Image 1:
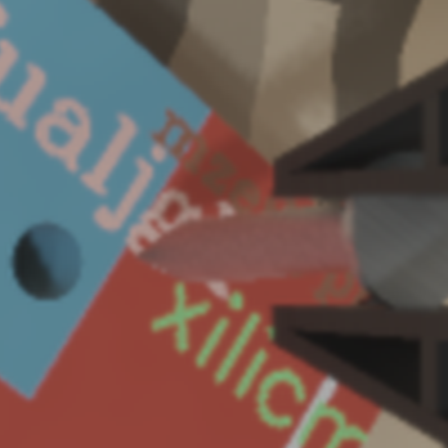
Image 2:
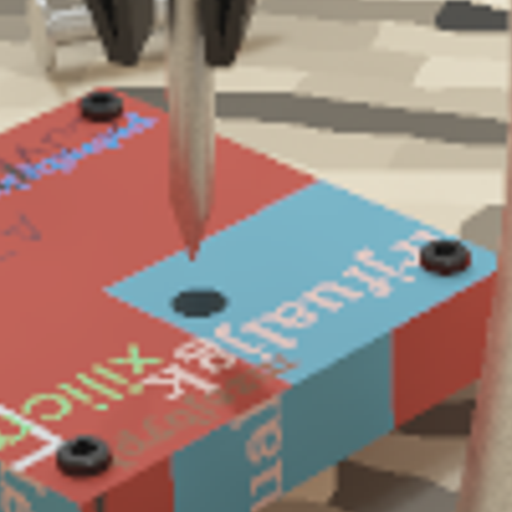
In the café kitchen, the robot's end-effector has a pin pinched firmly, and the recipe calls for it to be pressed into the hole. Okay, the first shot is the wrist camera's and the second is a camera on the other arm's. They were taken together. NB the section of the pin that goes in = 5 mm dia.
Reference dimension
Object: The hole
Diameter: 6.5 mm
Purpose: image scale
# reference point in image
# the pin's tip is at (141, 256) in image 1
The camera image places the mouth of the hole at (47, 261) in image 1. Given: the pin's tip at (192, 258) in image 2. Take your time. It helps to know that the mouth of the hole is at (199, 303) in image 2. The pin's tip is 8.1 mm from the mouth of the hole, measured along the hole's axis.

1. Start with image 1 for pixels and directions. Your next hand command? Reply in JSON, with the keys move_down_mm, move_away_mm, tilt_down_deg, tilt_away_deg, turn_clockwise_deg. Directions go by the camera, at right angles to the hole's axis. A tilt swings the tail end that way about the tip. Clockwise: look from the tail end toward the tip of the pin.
{"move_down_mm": 0.4, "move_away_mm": -4.2, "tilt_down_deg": 2, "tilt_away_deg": -1, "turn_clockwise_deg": 0}
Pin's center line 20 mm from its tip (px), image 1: (284, 243)
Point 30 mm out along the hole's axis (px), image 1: (246, 260)
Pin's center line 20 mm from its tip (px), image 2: (191, 97)
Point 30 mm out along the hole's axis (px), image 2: (186, 61)
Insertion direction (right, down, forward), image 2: [0.03, 0.85, 0.52]
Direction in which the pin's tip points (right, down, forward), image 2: [-0.01, 0.84, 0.54]
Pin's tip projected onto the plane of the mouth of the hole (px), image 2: (196, 322)
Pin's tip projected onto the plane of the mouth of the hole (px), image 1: (91, 256)
